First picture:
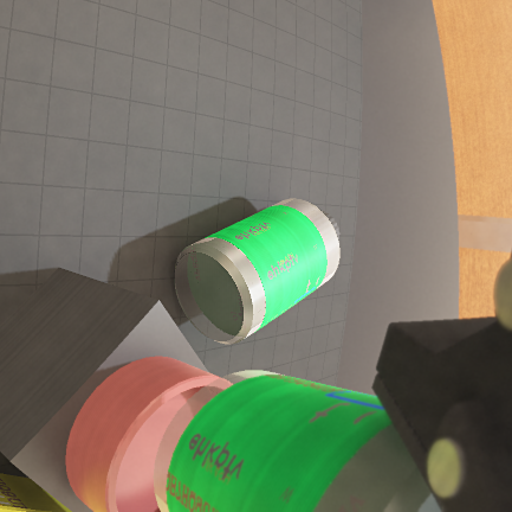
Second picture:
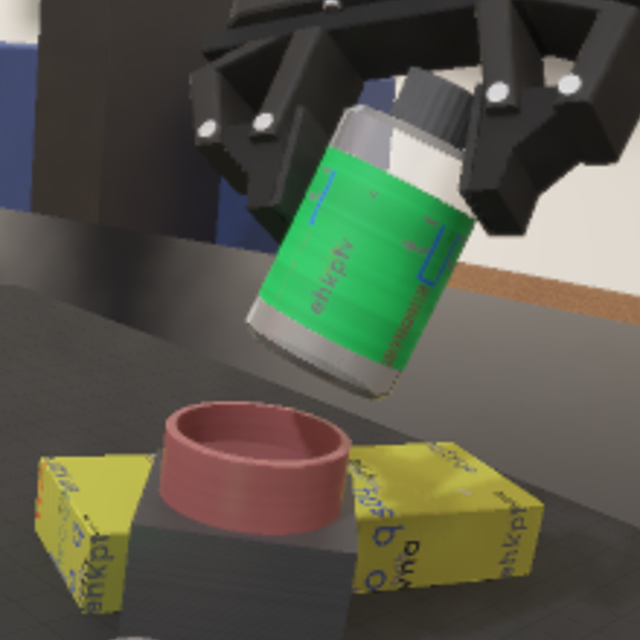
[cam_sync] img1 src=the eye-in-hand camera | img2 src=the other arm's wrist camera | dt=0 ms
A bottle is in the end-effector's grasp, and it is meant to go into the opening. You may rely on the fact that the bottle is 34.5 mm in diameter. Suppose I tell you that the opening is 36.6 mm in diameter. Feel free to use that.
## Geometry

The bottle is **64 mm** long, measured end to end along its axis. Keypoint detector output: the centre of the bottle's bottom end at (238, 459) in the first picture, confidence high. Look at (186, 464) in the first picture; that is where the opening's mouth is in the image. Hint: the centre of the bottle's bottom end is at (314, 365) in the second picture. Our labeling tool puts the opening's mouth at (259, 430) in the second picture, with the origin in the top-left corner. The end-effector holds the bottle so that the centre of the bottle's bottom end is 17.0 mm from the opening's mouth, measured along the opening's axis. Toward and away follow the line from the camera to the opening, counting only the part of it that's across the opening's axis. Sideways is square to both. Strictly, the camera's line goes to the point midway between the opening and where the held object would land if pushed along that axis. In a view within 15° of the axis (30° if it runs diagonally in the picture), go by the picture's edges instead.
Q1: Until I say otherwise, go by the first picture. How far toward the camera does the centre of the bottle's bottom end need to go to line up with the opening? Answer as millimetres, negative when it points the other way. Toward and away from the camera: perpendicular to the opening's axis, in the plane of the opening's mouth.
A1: -9.0
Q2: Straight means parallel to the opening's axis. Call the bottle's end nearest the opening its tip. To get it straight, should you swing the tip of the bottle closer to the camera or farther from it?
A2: closer
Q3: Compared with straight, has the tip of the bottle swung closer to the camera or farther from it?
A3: farther
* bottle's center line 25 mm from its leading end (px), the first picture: (321, 504)
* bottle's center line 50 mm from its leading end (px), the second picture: (419, 148)
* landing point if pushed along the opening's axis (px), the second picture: (304, 442)
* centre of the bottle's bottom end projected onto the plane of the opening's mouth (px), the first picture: (177, 427)
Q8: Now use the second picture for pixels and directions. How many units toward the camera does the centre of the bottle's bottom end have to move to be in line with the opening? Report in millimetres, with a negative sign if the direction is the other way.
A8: -3.7
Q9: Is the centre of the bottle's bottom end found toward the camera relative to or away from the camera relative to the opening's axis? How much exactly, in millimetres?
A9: toward, 3.7 mm
